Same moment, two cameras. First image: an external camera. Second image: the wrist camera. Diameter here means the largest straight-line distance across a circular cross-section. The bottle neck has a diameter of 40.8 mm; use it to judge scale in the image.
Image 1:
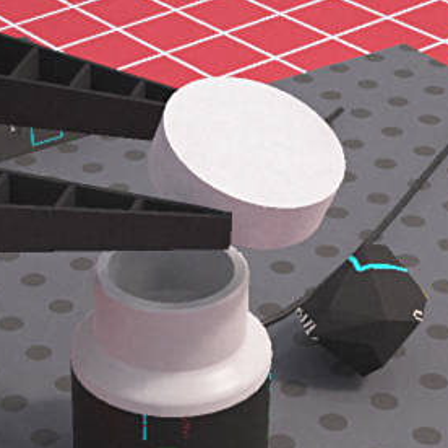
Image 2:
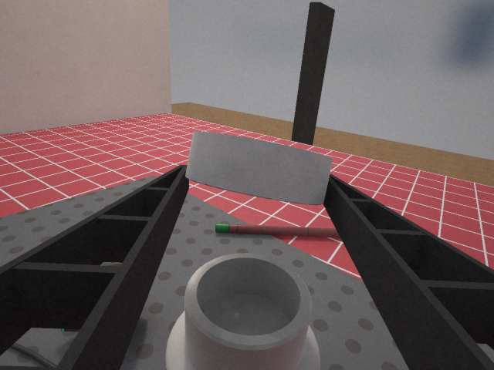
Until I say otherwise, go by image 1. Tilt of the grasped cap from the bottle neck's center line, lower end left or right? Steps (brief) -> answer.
Lower end at (236, 182)
10 mm back along its center line: (248, 153)
If it were straight, that would be at (237, 146)
The difference has a component of 11.7 px right
At about 4.09 px/mm, that's 11.7 / 4.09 = 2.9 mm
Its top leans asin(2.9 / 10) = 17° that way, so its lower end points left
Answer: left
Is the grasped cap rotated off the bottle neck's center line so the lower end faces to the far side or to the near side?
far side
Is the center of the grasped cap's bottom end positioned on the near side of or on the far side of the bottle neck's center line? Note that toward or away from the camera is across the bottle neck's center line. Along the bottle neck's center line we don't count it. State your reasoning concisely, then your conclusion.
Image 1: lower end at (236, 182), bottle neck at (170, 267)
Image 2: lower end at (253, 189), bottle neck at (248, 290)
Let g be the gap along the axis, d the offset away from image 1's camera, and s the offset to the right in image 1
s ≈ 16.3 mm
In image 1 it looks 21.5 mm out along the axis: 0.84 g + 0.54 d - 0.01 s = 21.5
In image 2 it looks -1.5 mm across the axis (right is positive): -0.94 d - 0.33 s = -1.5
Solving: g = 28.4 mm, d = -4.1 mm
Answer: near side
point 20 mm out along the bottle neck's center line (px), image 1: (171, 201)
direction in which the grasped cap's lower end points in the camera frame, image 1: [-0.22, 0.72, 0.66]
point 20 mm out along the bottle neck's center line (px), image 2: (253, 238)
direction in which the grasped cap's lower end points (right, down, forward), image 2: [-0.19, 0.98, 0.07]
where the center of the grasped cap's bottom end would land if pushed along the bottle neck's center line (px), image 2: (247, 257)
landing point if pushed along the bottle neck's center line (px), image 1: (233, 277)
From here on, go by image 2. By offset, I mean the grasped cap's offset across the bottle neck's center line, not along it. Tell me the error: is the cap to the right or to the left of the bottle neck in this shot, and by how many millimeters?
To the left, 1.4 millimeters
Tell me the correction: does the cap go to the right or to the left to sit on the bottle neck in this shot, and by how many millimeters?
To the right, 1.4 millimeters
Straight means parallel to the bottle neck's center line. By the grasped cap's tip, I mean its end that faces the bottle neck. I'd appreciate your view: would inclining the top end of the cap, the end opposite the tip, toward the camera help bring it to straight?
Yes
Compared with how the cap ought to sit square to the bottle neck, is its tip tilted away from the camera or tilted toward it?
Toward it
